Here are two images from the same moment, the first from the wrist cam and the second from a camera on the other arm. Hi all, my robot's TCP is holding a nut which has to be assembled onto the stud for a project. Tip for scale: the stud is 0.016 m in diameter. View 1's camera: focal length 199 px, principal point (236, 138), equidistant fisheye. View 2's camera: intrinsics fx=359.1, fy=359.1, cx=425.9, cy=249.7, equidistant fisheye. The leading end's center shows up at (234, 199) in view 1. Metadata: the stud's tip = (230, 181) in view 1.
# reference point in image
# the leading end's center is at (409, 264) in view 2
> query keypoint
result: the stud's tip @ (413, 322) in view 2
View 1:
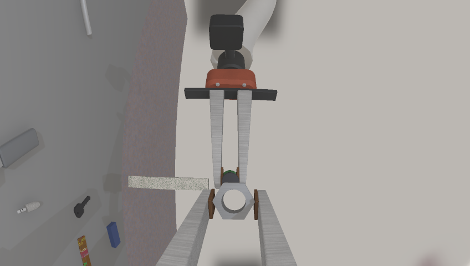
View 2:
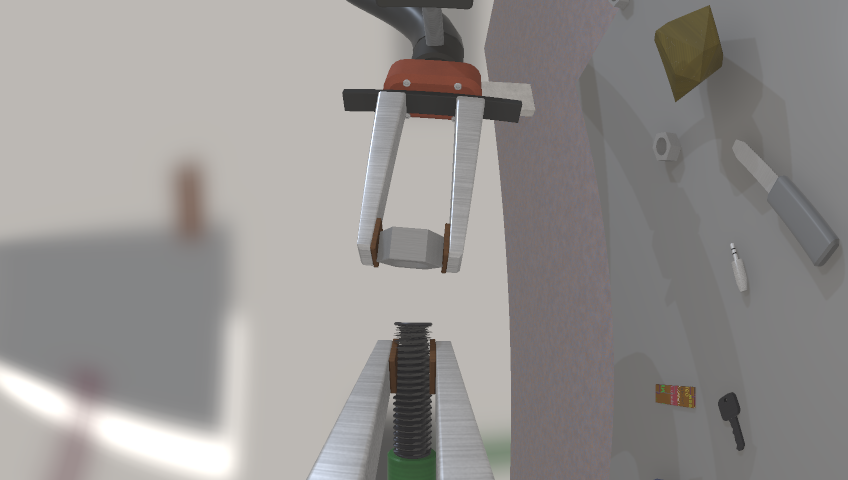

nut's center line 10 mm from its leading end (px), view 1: (233, 200)
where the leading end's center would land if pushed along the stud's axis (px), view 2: (408, 322)
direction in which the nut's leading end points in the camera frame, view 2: [-0.09, 0.98, -0.18]

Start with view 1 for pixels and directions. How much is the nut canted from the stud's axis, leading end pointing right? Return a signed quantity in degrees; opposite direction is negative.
5

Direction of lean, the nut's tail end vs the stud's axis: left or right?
left

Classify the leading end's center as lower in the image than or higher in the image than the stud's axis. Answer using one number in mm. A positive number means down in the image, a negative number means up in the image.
12

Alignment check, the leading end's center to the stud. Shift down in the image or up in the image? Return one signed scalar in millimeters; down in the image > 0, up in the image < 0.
-12
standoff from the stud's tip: 25 mm
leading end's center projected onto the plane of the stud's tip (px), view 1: (233, 195)
